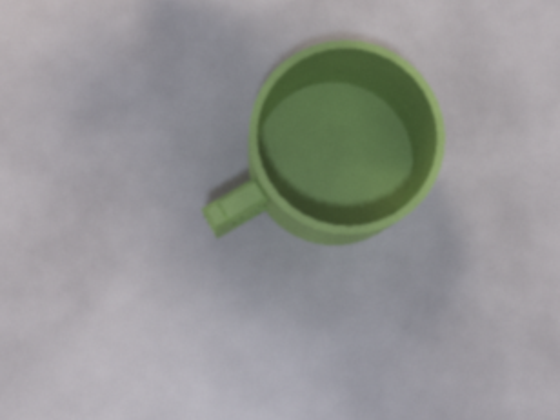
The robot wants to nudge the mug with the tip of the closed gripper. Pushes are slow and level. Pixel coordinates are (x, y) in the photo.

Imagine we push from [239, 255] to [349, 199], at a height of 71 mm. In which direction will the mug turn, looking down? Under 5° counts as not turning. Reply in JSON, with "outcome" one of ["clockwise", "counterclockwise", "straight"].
{"outcome": "counterclockwise"}

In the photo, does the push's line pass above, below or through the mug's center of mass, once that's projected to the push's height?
Below it

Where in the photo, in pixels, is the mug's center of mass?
[328, 157]

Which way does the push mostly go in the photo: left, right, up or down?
right
